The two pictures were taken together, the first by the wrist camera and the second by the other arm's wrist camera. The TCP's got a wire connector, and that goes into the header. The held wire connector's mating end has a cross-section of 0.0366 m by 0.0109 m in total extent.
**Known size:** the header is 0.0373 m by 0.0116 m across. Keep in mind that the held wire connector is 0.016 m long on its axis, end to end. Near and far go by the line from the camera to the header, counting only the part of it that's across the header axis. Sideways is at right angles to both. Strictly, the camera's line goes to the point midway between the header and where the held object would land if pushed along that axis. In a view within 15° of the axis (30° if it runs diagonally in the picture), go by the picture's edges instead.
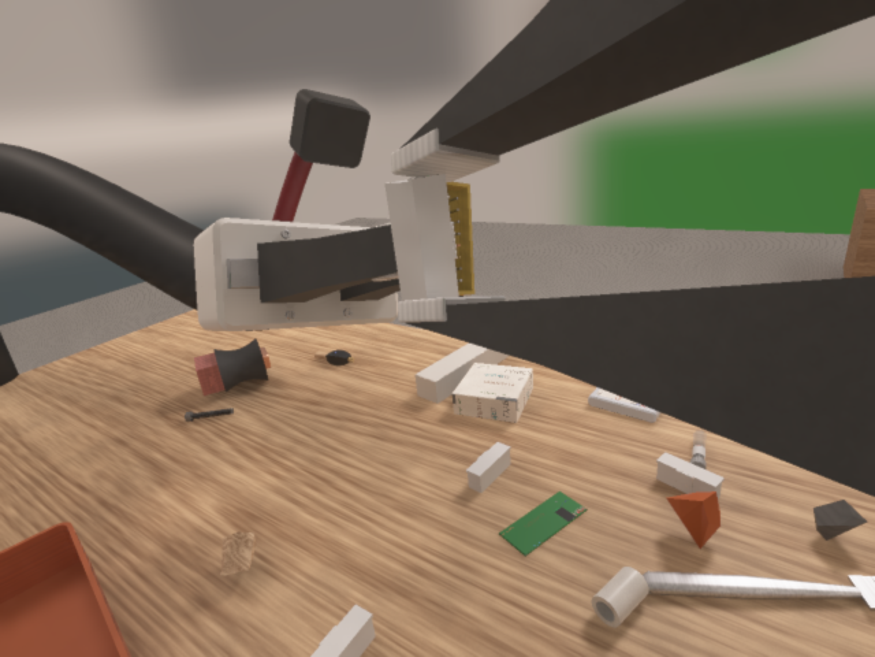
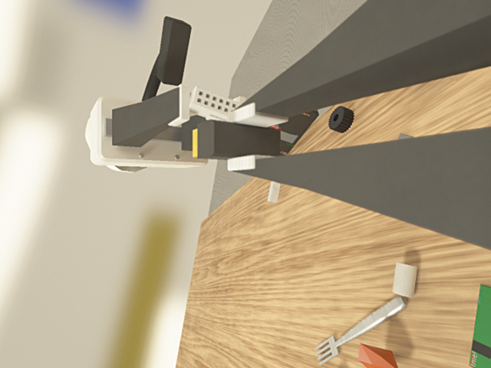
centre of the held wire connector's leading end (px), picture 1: (408, 241)

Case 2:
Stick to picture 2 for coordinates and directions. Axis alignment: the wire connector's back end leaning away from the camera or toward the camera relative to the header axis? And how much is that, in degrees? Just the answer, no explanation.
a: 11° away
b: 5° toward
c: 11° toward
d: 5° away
a

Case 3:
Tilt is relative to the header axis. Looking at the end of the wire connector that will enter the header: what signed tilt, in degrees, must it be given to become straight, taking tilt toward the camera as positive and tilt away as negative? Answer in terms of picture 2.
-11°
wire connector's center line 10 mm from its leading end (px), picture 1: (426, 243)
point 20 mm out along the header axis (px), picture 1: (494, 229)
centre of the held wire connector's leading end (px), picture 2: (223, 105)
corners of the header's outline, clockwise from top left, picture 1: (441, 183), (467, 187), (472, 290), (446, 291)
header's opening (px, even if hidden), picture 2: (225, 146)
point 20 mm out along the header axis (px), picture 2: (209, 150)
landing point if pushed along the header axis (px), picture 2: (230, 102)

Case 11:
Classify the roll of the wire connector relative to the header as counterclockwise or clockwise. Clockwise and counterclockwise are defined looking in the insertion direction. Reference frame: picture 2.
counterclockwise

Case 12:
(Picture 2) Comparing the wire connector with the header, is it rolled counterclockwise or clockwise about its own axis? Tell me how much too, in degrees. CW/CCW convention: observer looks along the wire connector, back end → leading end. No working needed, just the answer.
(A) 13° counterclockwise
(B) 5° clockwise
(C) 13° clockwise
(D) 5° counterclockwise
A
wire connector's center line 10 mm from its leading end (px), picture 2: (218, 109)

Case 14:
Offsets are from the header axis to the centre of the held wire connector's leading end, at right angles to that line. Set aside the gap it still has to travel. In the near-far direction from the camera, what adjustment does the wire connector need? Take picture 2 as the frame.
Move it nearer the camera.

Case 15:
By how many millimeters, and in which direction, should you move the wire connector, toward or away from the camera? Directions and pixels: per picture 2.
12.8 mm toward the camera
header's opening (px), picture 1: (457, 238)

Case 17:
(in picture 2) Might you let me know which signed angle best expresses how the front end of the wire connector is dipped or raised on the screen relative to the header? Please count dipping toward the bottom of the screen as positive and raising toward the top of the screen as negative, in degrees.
-5°

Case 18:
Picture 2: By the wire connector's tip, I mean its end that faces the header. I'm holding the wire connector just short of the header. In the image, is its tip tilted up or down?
Up
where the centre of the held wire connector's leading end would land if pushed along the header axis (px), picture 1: (395, 244)
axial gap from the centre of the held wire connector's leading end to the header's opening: 7.9 mm

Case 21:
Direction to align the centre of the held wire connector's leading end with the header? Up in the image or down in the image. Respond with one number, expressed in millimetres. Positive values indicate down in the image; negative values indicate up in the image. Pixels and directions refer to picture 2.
22.3

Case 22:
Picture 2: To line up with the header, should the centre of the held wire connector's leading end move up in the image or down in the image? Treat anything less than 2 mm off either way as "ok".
down

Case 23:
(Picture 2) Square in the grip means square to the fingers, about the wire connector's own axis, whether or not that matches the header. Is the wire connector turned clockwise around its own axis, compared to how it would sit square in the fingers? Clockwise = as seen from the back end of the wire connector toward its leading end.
no

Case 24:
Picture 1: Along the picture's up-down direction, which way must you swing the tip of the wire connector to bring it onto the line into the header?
Downward

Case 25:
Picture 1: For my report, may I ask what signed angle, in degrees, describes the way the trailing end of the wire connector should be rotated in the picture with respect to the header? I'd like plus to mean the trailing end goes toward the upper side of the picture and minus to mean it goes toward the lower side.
+11°
